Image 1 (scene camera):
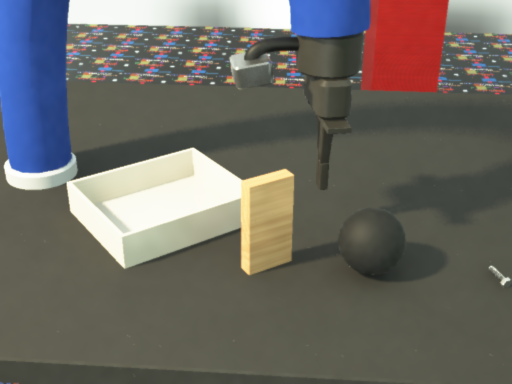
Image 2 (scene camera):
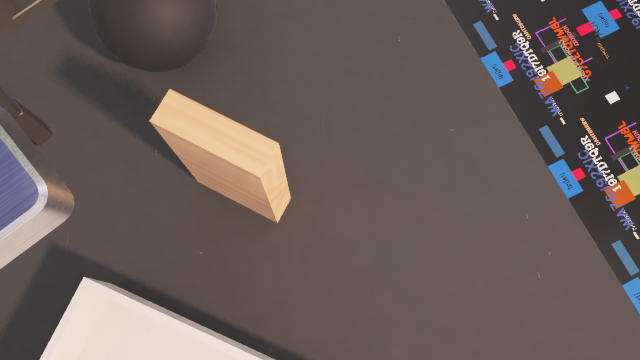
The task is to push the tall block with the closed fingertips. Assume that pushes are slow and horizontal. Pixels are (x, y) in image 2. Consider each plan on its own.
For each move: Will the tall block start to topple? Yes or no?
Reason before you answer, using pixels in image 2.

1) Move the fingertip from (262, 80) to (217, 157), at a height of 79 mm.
Center of mass: (231, 166)
The push is 79 mm up, and the edge of the base is 8 mm past the center of mass.
Tipping takes table friction over about 0.1, and most tables have more.
Answer: Yes

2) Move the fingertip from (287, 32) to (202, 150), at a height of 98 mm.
Center of mass: (231, 166)
The push is 98 mm up, and the edge of the base is 8 mm past the center of mass.
Tipping takes table friction over about 0.1, and most tables have more.
Answer: Yes
